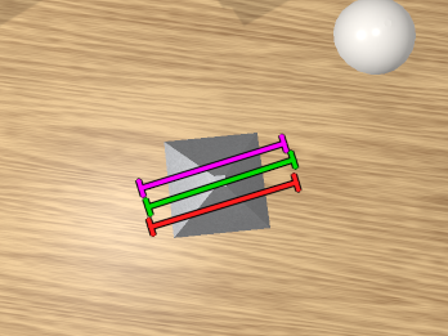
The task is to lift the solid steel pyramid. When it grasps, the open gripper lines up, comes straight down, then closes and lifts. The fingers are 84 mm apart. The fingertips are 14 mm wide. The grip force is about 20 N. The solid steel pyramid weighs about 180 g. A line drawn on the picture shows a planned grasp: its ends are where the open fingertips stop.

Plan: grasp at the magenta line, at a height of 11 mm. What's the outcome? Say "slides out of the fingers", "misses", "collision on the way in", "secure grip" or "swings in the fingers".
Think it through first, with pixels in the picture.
Open fingertips: (141, 188) and (283, 143)
Way in: clear.
The fingers overlap it by 9 mm from their tips.
They meet a corner or a slope.
That's too steep for friction to hold.
Answer: slides out of the fingers
